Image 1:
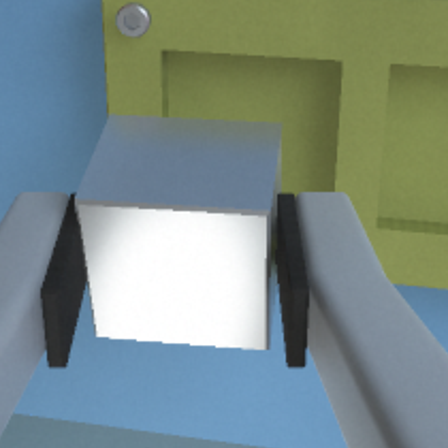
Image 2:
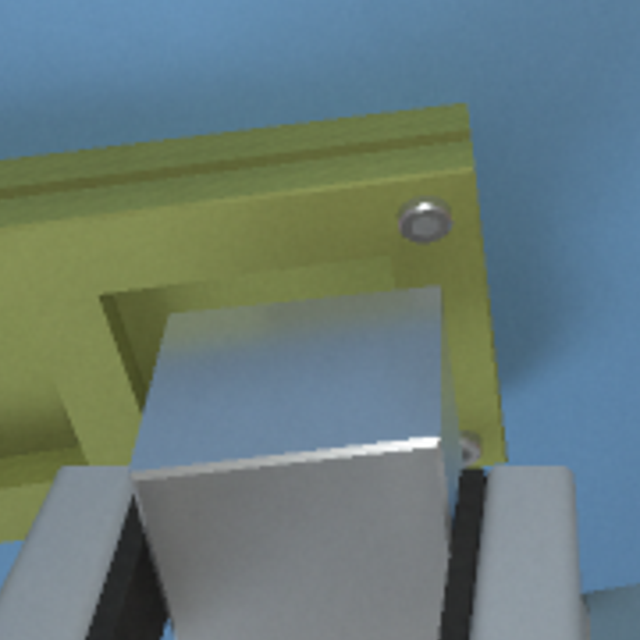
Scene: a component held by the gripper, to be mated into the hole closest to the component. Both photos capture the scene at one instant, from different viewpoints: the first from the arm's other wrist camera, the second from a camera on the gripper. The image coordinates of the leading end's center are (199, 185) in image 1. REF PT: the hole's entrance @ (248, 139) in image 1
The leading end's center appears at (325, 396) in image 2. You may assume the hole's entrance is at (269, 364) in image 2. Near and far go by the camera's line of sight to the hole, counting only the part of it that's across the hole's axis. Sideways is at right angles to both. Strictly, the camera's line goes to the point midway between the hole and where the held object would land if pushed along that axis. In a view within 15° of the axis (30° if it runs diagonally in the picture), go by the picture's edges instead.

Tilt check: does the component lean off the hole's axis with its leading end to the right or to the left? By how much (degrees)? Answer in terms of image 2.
Right, 5 deg

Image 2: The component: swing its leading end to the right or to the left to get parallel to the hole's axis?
Left

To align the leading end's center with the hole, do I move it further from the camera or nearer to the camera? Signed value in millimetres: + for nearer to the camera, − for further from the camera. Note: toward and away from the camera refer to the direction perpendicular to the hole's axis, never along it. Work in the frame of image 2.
-6

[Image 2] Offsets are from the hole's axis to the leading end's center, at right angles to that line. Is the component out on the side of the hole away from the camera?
No

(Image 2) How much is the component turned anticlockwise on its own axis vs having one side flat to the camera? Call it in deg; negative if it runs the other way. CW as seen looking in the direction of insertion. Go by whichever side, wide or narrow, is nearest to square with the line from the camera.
12

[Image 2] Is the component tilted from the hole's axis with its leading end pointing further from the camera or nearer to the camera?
Further

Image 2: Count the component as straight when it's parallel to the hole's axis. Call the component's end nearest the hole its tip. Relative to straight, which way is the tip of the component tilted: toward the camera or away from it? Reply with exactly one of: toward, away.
away
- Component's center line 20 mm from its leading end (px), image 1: (177, 273)
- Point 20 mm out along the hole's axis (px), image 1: (227, 195)
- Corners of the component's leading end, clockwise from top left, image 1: (114, 115), (278, 123), (277, 250), (128, 240)
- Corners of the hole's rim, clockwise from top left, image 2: (97, 294), (389, 254), (419, 424), (159, 464)
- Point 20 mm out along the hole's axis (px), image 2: (264, 530)
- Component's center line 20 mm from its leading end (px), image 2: (308, 553)
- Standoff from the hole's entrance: 9 mm
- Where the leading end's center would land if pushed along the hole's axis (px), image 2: (324, 327)
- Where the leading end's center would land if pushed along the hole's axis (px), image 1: (209, 161)

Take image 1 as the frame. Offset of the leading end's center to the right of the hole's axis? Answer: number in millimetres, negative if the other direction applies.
-4
